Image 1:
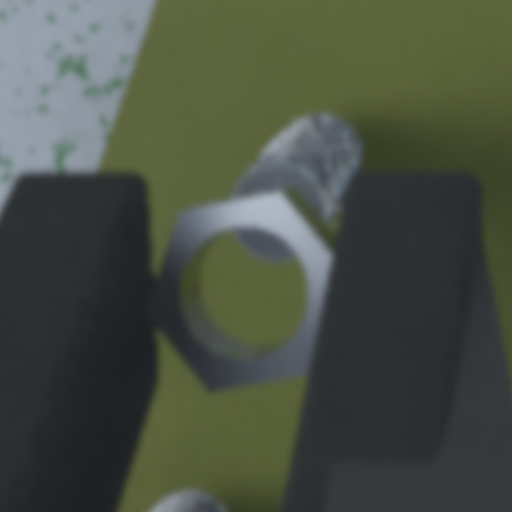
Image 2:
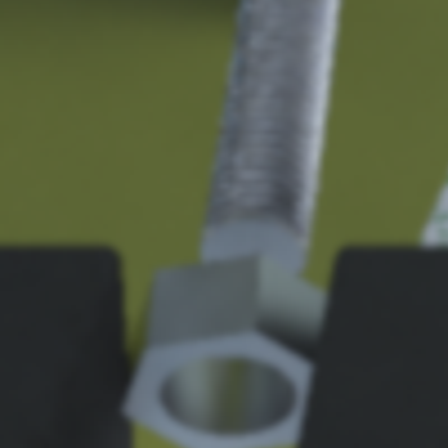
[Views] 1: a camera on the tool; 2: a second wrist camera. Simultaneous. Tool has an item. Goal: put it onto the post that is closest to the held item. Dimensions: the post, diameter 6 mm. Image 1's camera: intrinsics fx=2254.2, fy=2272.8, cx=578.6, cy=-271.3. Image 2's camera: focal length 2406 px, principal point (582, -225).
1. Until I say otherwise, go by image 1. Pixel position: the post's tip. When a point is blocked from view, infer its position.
(277, 212)
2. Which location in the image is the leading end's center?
(262, 280)
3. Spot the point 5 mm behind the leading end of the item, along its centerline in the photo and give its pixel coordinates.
(244, 292)
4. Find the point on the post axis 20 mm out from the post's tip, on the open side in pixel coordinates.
(223, 281)
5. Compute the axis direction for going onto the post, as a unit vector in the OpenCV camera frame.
[0.00, 0.04, 1.00]
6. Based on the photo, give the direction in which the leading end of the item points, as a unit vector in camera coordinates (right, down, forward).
[0.05, 0.12, 0.99]
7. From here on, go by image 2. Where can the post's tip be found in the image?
(253, 255)
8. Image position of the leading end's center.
(235, 313)
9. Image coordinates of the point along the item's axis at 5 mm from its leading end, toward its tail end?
(228, 394)
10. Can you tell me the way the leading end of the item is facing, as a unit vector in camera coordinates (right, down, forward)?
[-0.05, -0.65, 0.76]
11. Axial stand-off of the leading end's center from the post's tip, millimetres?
6 mm
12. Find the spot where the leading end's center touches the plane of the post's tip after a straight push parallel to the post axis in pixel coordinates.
(248, 222)
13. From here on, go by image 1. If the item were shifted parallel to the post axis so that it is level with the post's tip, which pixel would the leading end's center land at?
(277, 258)
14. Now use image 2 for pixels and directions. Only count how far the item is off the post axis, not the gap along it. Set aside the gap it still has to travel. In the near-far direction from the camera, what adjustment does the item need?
Move it farther from the camera.
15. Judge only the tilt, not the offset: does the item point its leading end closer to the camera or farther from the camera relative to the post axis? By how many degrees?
closer, 4°
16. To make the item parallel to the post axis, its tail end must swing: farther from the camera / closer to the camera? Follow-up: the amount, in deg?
closer, 4°
